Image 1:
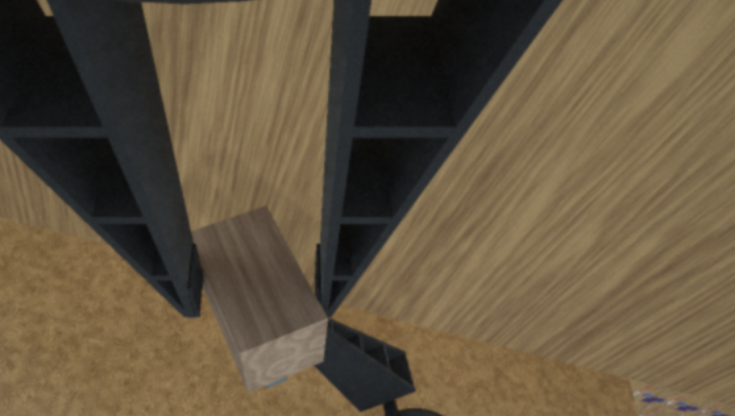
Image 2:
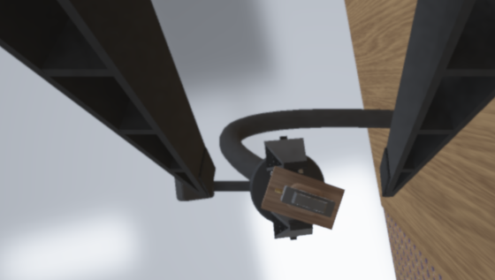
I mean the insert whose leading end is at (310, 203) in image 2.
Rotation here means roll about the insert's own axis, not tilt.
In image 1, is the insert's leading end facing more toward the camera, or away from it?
Away
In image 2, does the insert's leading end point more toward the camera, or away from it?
Toward
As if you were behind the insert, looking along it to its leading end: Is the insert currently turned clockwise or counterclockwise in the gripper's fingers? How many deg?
Counterclockwise, 24.1°
